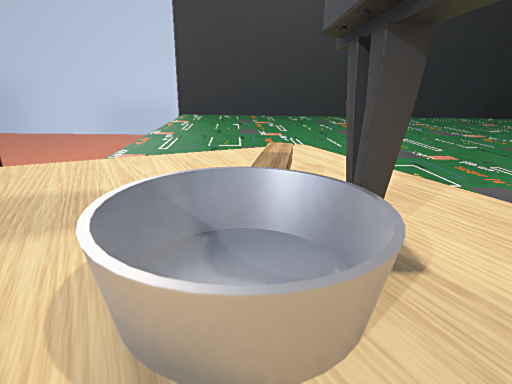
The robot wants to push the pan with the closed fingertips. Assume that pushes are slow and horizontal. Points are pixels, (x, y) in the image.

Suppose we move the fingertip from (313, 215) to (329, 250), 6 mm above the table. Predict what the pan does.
It slides, and turns clockwise by about 30° (seen from above).
